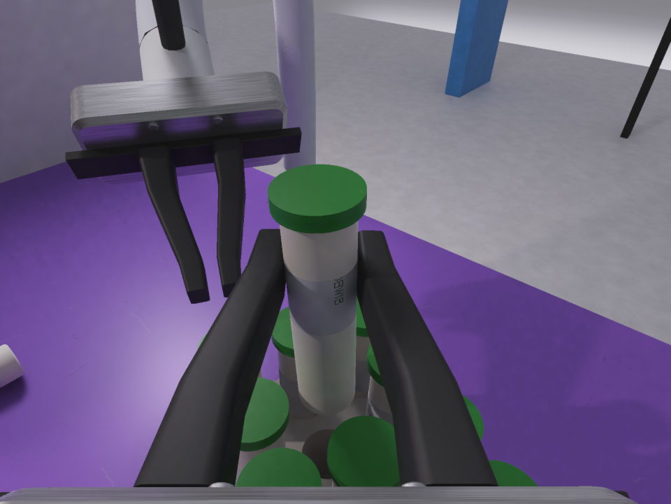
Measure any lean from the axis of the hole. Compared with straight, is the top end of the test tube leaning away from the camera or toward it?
Toward
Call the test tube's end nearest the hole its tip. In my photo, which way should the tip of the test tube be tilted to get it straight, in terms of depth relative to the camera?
Toward the camera
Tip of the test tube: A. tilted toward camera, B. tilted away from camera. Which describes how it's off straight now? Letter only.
B
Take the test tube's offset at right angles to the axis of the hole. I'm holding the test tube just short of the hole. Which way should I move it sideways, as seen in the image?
Right.
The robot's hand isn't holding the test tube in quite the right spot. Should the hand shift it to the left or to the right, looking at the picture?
It should shift it to the right.
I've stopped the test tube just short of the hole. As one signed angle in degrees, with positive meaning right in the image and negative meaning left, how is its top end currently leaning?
-2.7°
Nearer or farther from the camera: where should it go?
nearer
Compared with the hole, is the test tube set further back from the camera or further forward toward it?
Further back
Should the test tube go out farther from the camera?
No
